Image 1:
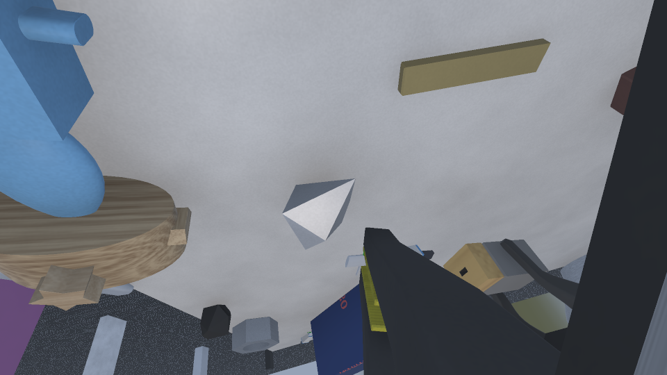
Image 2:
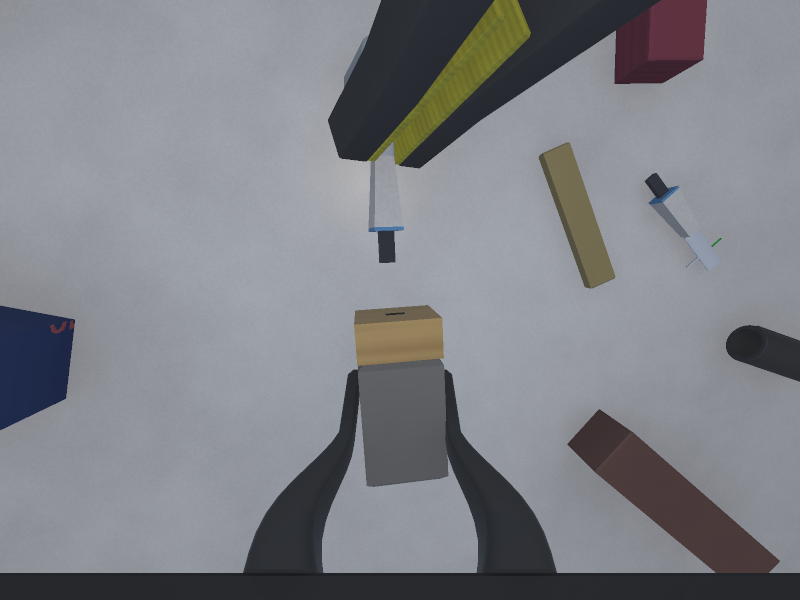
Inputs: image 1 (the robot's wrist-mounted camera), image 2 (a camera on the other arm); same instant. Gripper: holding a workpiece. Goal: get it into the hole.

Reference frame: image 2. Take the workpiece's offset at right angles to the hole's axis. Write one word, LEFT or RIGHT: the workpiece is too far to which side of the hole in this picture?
LEFT
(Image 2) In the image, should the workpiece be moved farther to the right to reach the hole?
Yes
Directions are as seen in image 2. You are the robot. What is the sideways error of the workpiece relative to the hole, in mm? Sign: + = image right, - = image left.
-1.1 mm
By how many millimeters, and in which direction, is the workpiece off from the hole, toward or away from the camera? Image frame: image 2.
9.5 mm away from the camera
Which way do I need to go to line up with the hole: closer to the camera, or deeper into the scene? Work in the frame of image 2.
Closer to the camera.
